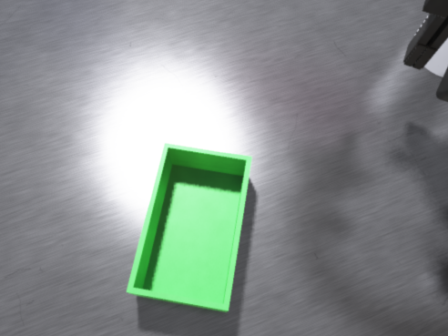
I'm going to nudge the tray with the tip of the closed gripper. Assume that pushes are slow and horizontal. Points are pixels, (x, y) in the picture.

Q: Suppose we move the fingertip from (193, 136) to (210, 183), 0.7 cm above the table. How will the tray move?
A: It slides, and turns clockwise by about 10° (seen from above).
